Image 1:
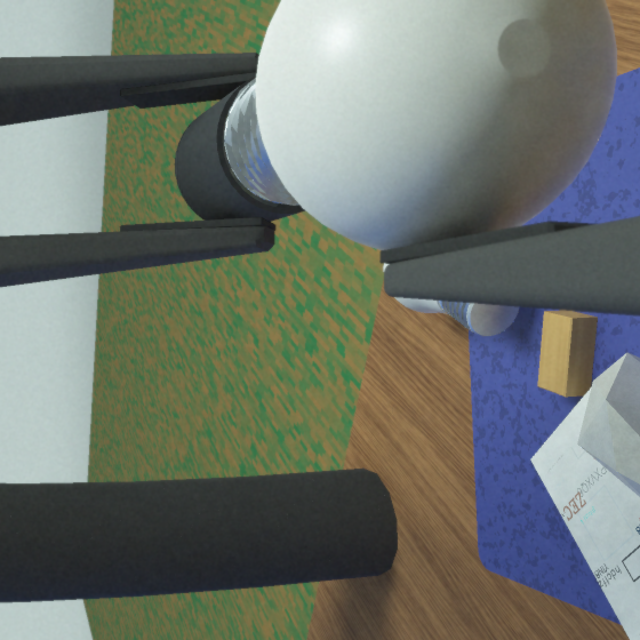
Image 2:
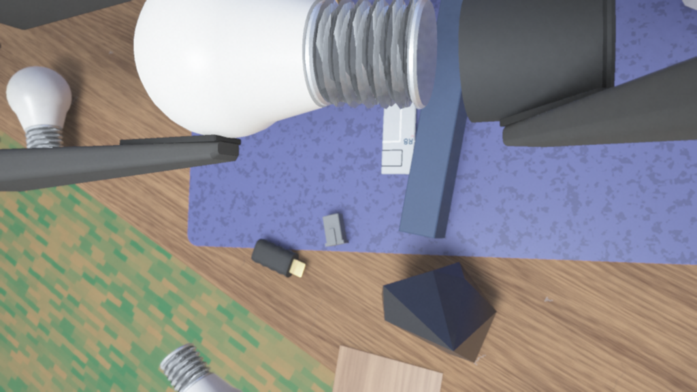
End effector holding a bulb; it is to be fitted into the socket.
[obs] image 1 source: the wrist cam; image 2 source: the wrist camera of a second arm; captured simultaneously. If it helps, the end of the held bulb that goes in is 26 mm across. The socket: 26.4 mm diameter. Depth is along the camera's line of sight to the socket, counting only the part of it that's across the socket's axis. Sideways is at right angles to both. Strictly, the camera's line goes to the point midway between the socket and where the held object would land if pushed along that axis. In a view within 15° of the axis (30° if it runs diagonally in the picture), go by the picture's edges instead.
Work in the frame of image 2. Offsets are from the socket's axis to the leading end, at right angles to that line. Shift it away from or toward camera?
Away
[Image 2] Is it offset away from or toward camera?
Toward
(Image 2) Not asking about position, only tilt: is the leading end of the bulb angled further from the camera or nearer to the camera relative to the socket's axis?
Further
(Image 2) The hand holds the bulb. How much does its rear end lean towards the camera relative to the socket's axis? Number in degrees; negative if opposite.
3
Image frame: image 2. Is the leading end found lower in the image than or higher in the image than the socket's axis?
Higher
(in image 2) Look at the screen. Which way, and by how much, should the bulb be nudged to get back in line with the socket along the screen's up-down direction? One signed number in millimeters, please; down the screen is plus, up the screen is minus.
+2.3 mm
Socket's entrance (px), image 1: [284, 142]
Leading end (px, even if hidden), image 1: [286, 138]
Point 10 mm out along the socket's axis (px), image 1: [305, 131]
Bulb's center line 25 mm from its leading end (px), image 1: [338, 119]
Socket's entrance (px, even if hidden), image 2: [471, 59]
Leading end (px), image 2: [427, 54]
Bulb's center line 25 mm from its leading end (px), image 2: [327, 54]
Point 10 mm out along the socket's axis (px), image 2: [428, 64]
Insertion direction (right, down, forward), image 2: [0.92, 0.00, -0.39]
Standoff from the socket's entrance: 9.4 mm
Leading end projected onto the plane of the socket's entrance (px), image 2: [468, 50]
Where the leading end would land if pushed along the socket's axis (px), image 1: [267, 148]
